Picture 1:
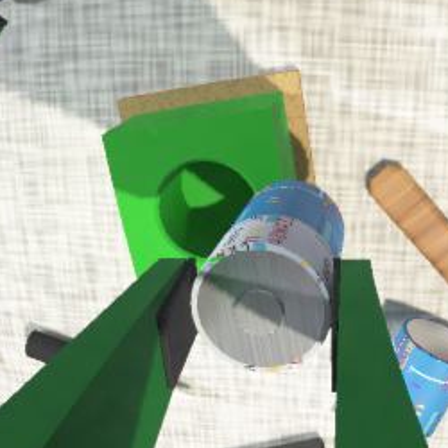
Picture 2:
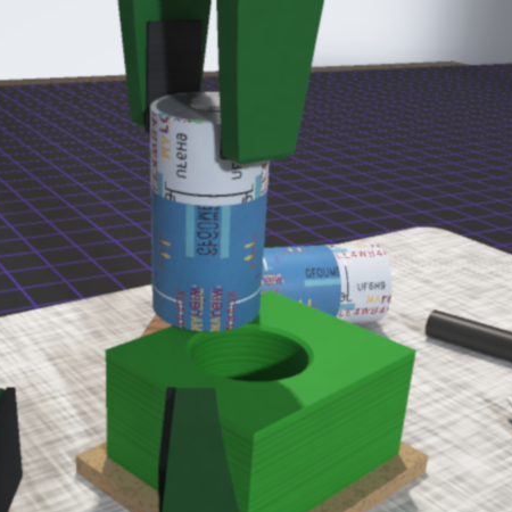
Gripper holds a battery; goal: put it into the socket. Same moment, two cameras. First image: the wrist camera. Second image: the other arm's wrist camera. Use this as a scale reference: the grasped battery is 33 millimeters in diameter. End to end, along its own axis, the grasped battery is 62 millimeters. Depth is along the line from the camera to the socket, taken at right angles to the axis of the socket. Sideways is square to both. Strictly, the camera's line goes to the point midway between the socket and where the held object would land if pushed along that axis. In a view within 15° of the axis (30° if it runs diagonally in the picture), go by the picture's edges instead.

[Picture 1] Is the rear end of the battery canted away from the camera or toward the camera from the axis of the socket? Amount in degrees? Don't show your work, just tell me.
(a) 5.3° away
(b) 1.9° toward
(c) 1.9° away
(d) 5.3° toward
b

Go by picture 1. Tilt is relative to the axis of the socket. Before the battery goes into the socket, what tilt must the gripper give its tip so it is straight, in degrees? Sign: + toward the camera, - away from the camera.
+1.9°

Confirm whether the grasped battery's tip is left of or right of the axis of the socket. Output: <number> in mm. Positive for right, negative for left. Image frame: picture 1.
+27.5

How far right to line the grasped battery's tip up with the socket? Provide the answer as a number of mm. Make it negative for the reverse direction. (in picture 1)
-27.5

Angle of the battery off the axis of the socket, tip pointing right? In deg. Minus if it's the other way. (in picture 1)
+3.5

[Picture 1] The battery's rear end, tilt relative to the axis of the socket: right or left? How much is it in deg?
3.5° left
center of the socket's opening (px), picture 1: [207, 212]
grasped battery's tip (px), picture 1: [292, 230]
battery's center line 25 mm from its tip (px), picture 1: [281, 257]
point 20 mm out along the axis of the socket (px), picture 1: [193, 234]
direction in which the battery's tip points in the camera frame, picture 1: [0.04, -0.29, 0.96]
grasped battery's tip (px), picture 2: [206, 306]
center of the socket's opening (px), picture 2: [249, 350]
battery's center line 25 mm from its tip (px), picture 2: [208, 230]
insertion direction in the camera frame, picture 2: [-0.04, 0.90, 0.44]
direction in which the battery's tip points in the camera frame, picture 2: [-0.02, 0.87, 0.50]
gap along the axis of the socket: 1.9 mm
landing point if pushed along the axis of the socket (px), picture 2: [206, 311]
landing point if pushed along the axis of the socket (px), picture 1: [293, 228]

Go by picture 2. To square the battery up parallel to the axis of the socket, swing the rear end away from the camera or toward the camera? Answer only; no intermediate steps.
away

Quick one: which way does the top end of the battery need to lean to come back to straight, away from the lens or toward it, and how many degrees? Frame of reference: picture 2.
Away from the lens, 3.9°
